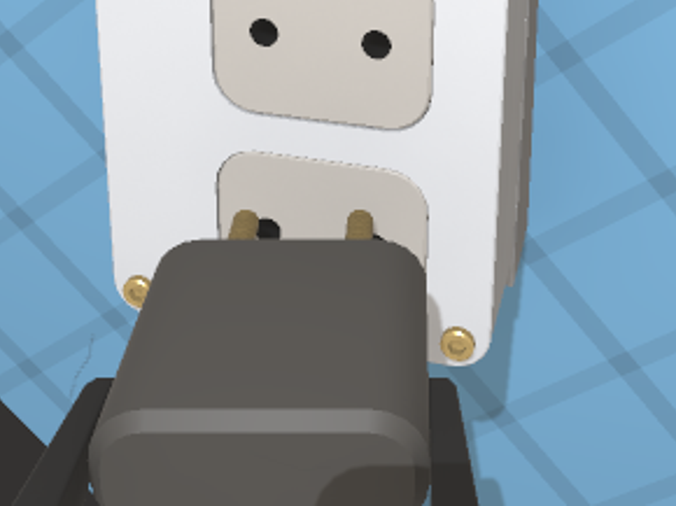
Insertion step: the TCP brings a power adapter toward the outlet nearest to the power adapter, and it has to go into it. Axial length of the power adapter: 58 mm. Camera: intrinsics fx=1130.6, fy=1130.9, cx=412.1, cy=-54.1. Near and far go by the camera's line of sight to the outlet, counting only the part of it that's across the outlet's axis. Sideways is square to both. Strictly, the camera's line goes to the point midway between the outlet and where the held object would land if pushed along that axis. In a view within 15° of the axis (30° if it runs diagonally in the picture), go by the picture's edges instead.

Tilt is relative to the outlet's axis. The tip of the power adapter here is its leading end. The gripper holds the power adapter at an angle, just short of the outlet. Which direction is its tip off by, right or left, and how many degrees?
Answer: Left, 12 degrees

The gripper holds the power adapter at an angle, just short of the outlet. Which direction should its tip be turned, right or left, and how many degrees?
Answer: Right, 12 degrees

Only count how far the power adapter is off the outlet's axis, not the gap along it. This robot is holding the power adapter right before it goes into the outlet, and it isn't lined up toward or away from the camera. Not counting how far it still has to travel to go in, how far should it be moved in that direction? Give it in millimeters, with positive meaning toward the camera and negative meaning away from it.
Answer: -5 mm

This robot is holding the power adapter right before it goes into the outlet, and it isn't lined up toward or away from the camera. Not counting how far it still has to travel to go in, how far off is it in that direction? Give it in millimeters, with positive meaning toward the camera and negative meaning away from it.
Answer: +5 mm

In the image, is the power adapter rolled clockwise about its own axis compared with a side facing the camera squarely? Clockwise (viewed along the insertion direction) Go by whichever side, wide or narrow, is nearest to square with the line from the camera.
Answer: No

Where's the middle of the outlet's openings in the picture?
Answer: x=320, y=238

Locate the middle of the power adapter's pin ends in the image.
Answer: x=303, y=219

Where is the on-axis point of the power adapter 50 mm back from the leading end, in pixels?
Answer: x=266, y=431

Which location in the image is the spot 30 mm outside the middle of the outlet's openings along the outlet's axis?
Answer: x=258, y=346

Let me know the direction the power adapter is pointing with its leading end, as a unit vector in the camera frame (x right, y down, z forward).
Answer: [0.00, -0.30, 0.95]

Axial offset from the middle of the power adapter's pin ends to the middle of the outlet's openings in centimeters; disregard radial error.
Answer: 0.4 cm

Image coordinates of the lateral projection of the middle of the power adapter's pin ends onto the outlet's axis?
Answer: x=312, y=251

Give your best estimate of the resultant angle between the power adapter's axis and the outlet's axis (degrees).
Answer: 13°
